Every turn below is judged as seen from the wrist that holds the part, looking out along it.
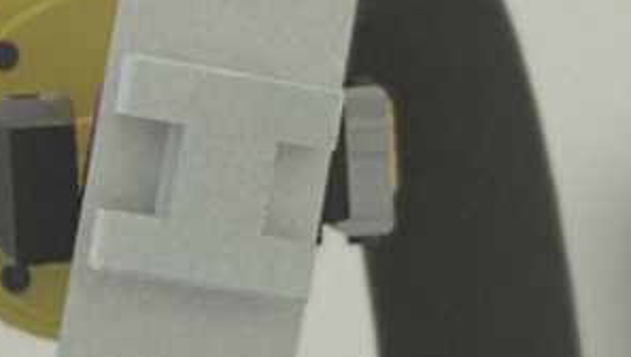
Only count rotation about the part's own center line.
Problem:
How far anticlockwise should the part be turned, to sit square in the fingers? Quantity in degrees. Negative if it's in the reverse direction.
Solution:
-13
